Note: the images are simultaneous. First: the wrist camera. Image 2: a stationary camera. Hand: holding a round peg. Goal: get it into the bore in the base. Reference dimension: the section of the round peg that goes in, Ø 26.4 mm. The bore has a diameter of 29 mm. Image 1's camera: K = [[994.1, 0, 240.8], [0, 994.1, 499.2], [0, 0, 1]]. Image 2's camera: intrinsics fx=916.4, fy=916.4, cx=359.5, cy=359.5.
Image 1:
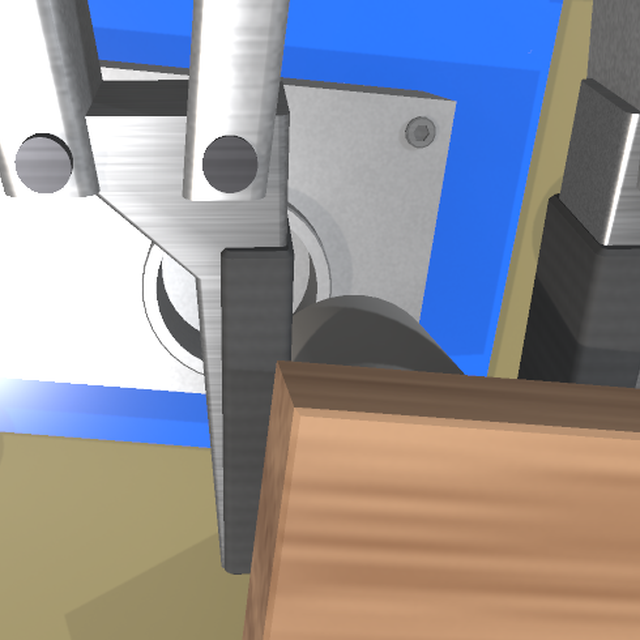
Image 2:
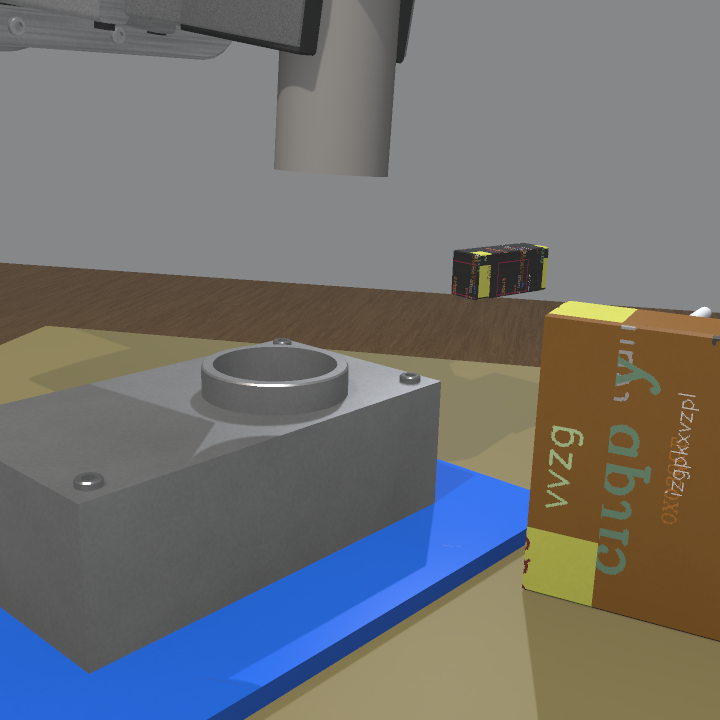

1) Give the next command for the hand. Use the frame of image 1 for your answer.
Tilt the round peg's tail end 4 deg left, pivoting on its tip. Shift the round peg 15.3 mm left and 3.4 mm toward the top of the picture. Then guide it straight in.
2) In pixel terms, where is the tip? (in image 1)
(347, 386)
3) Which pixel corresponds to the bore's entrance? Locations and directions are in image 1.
(236, 290)
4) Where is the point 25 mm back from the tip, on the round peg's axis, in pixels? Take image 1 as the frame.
(384, 454)
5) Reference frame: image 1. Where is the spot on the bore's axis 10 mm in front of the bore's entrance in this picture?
(237, 304)
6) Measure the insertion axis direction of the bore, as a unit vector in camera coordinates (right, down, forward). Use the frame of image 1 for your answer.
[-0.01, -0.43, 0.90]
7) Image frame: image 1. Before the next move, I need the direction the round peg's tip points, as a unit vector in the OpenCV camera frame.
[-0.08, -0.43, 0.90]
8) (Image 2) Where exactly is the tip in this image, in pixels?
(330, 172)
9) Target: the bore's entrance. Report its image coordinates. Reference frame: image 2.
(275, 363)
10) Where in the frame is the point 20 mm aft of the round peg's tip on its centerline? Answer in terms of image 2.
(336, 82)
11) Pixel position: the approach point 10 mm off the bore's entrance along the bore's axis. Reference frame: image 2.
(275, 321)
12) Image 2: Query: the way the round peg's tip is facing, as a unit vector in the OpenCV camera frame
[-0.07, 0.97, 0.22]
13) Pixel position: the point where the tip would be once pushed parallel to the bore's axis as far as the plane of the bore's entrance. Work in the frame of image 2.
(327, 352)
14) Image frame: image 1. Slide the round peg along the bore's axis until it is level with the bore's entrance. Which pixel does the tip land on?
(321, 309)
